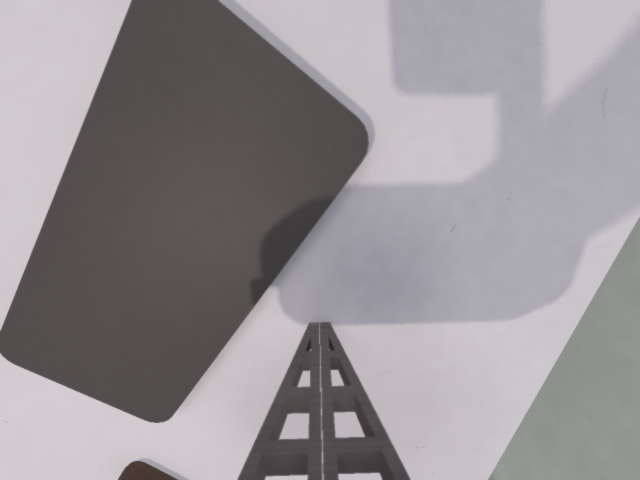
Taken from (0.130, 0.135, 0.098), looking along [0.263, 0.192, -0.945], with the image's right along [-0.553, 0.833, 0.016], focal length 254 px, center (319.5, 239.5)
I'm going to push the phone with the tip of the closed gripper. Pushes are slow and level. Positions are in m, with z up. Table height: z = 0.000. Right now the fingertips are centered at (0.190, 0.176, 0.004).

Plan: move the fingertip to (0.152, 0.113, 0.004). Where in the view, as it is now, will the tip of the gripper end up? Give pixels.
(229, 172)

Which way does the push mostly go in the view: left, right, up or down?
up

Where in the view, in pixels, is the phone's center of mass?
(167, 255)

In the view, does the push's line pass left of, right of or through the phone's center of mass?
Right of it

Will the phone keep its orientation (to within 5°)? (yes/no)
no
